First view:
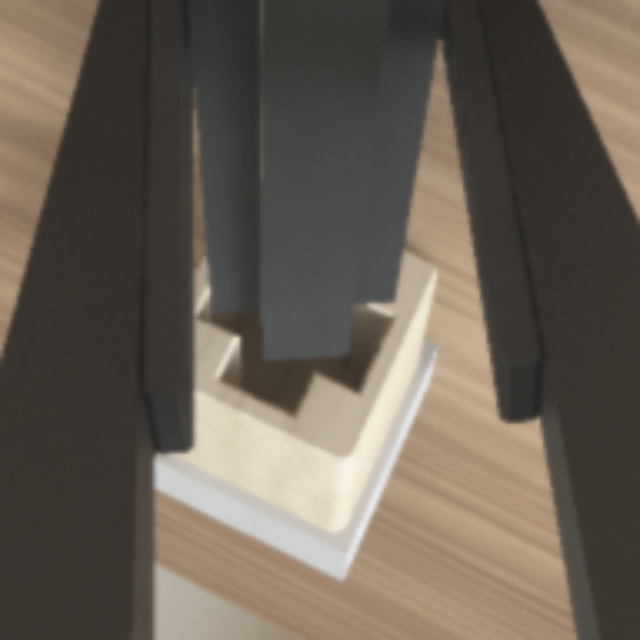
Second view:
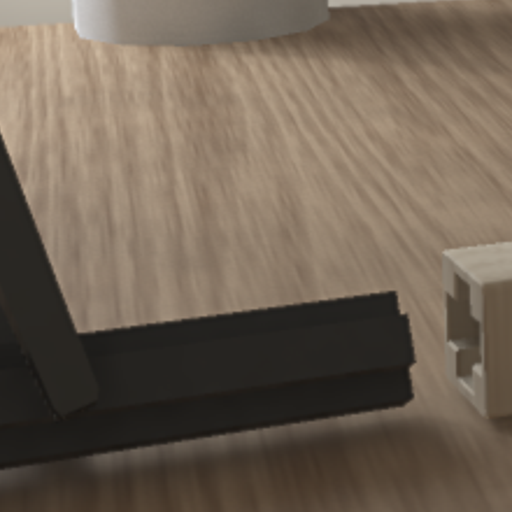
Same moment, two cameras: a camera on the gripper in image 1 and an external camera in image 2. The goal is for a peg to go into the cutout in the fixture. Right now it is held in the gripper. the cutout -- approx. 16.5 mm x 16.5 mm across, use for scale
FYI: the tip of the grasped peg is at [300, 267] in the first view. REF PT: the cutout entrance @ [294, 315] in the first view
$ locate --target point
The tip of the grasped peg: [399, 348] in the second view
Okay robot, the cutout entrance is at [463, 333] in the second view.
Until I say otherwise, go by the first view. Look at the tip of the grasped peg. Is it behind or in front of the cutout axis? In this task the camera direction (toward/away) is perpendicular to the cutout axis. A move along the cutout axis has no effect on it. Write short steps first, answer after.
The first view: tip at [300, 267], cutout at [294, 315]
The second view: tip at [399, 348], cutout at [463, 333]
Let g be the gap along the axis, d the offset away from the first view's camera, and s the offset to the right in the first view
s ≈ 0.4 mm
In the first view it looks 4.1 mm out along the axis: 0.33 g + 0.94 d = 4.1
In the second view it looks 9.7 mm out along the axis: 0.96 g - 0.02 d + 0.28 s = 9.7
Solving: g = 10.0 mm, d = 0.8 mm
Final answer: behind
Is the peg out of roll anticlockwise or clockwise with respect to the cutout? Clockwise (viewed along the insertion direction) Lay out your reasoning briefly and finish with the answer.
Across its tip, its midline runs from [209, 273] to [391, 262]
Matched to the cutout, that would run from [219, 230] to [384, 305]
So it's rolled about 29° anticlockwise
Final answer: anticlockwise
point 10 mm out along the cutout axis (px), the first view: [296, 277]
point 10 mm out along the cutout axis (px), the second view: [399, 342]
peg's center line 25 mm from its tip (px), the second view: [232, 373]
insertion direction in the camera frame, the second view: [0.92, -0.07, 0.38]
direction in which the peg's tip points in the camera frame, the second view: [0.92, -0.07, 0.38]
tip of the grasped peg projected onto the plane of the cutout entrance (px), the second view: [463, 339]
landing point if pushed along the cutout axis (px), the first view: [299, 306]
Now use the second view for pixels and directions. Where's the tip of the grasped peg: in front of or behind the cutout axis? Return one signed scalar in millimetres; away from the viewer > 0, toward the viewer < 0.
0.3
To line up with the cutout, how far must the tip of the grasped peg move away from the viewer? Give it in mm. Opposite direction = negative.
-0.3
